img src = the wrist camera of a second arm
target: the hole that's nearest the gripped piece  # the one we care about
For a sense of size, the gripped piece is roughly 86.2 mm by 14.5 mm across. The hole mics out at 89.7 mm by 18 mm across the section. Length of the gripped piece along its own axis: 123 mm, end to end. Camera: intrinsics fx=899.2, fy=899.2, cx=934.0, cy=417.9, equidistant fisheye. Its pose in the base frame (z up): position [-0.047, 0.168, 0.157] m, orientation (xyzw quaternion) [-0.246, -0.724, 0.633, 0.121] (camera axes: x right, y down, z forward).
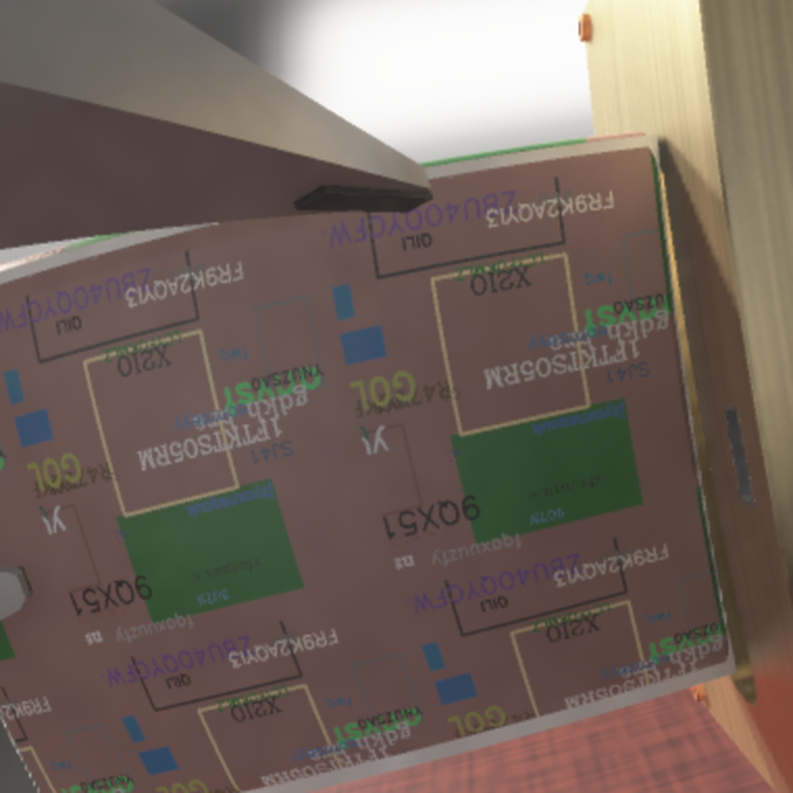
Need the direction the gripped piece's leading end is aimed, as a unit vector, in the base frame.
[-1.00, 0.01, 0.01]
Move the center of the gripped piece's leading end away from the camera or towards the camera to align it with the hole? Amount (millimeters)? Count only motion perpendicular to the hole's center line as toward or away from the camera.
away, 0.5 mm
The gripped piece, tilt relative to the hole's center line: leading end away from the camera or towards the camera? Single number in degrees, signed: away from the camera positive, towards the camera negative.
-0.9
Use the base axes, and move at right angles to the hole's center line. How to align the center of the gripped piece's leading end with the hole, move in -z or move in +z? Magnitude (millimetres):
-z, 3.8 mm
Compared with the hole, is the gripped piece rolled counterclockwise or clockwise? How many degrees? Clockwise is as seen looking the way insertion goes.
clockwise, 8.2 degrees
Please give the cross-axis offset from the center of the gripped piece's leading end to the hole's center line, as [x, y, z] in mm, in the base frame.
[0.0, 0.0, -3.8]
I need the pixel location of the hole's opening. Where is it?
(689, 437)
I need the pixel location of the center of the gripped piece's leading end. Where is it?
(681, 414)
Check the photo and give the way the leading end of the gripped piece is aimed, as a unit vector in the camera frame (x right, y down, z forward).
[0.86, -0.21, 0.47]
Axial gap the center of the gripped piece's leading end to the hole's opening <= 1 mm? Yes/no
yes
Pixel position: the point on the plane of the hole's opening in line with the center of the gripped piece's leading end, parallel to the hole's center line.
(684, 413)
